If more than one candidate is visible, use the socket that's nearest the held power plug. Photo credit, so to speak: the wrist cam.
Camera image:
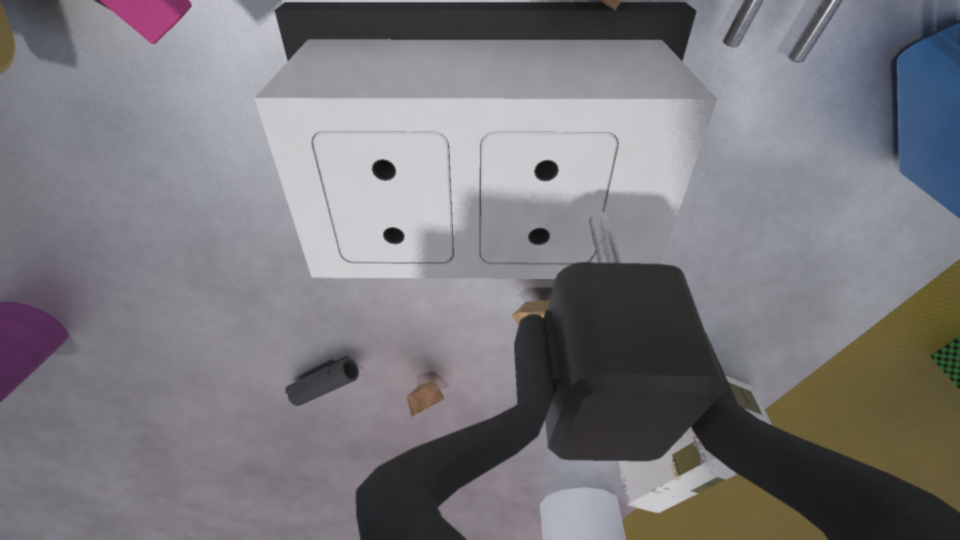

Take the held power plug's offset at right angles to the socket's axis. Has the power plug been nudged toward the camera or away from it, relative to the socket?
Away from it
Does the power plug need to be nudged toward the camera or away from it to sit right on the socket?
Toward it
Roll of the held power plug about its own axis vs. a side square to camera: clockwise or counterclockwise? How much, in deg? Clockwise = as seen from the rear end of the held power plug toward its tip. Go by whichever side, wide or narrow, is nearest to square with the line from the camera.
19.5 deg clockwise
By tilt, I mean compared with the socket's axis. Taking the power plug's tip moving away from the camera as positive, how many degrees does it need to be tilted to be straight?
7.4°
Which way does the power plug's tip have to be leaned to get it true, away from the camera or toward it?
Away
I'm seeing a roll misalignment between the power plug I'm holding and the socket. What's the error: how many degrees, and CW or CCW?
1.6° CW
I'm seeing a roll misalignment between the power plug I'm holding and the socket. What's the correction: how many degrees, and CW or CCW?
1.6° CCW
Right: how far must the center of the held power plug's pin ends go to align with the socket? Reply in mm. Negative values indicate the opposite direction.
-8.5
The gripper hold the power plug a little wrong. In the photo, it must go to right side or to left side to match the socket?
Left side
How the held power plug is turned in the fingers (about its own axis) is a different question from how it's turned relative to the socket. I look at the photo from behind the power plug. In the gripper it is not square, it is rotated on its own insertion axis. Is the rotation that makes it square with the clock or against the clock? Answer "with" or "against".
with
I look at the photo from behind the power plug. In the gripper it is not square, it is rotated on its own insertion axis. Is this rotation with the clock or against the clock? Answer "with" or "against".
against
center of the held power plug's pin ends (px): (589, 247)
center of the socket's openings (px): (542, 205)
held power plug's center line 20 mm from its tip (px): (604, 319)
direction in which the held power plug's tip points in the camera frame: [0.01, -0.76, 0.65]
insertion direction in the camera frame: [0.01, -0.67, 0.74]
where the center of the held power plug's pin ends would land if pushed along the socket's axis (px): (582, 221)
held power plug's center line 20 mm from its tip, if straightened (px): (606, 310)
